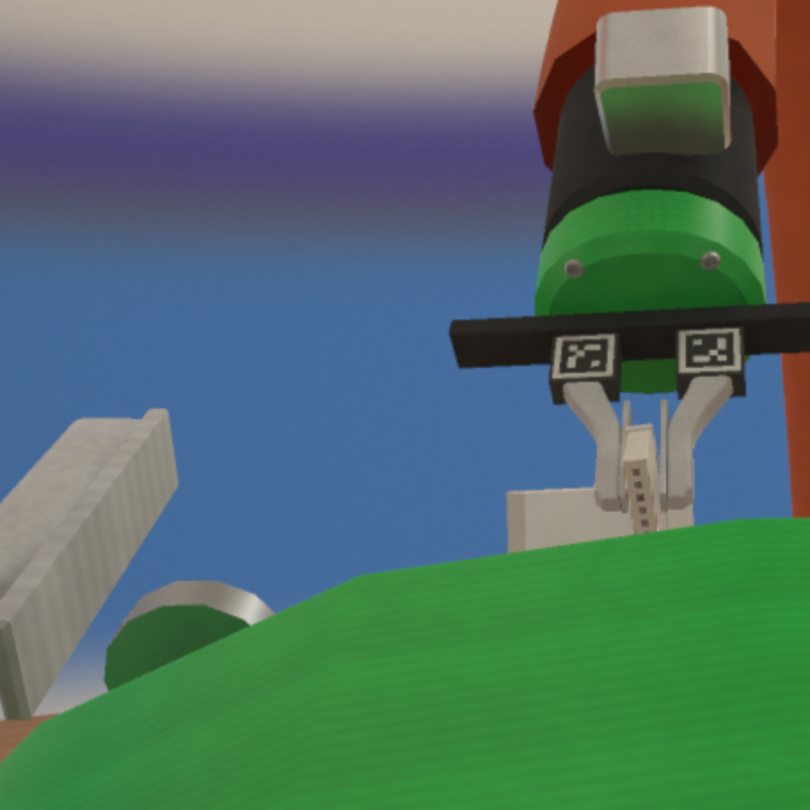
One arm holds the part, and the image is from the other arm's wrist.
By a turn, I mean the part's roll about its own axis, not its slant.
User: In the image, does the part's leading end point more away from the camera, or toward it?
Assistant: toward
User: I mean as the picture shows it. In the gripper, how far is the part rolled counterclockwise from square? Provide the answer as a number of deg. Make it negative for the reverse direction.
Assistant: 5
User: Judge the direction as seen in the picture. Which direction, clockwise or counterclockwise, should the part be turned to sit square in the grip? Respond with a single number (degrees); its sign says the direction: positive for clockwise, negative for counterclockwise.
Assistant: 5
